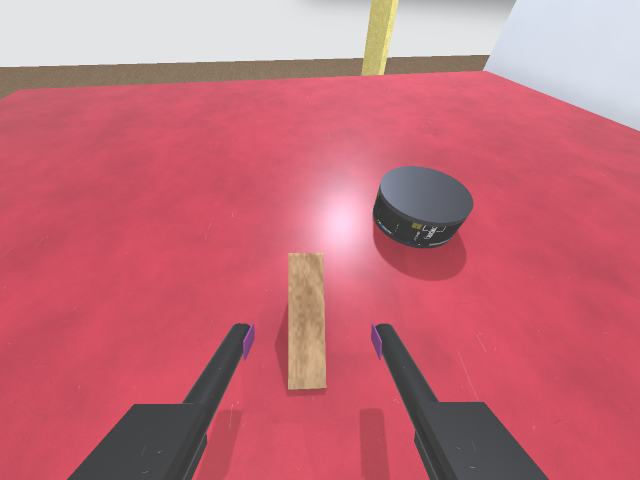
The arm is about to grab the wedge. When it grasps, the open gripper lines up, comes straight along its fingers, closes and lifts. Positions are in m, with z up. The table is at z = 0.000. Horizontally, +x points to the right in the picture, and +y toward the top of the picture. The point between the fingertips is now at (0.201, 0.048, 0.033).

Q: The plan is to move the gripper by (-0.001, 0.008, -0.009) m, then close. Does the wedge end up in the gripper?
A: No
